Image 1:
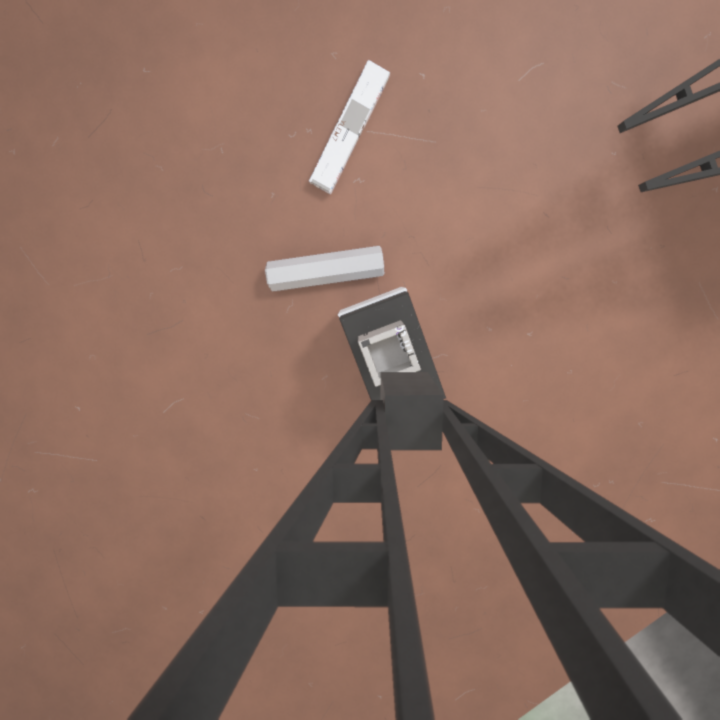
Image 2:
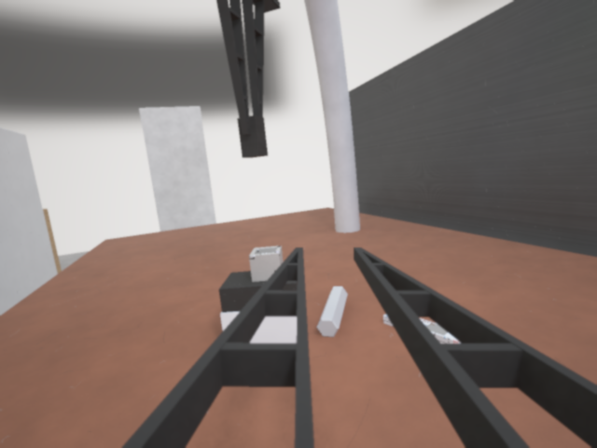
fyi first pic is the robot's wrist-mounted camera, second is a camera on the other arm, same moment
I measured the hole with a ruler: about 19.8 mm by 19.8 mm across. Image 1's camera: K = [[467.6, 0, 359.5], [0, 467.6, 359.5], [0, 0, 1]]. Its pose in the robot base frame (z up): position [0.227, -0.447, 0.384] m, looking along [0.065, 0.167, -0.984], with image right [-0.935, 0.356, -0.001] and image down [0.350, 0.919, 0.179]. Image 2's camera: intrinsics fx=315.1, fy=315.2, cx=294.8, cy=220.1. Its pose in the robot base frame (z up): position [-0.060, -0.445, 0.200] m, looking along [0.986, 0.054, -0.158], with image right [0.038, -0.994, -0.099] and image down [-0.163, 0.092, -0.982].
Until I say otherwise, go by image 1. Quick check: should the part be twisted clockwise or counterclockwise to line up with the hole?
counterclockwise
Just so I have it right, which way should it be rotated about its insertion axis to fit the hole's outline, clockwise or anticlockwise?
Anticlockwise
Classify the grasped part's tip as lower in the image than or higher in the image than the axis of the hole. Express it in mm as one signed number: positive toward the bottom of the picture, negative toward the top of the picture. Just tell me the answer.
-0.5
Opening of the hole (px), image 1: [389, 356]
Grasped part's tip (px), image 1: [403, 394]
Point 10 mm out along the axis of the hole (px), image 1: [390, 359]
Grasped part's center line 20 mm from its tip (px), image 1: [409, 409]
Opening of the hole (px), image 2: [265, 250]
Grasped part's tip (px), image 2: [255, 157]
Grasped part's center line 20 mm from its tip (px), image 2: [252, 134]
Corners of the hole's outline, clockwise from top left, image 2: [257, 248], [277, 246], [275, 252], [253, 254]
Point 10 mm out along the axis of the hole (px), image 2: [264, 240]
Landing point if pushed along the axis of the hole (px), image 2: [266, 250]
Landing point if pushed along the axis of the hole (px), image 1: [389, 355]
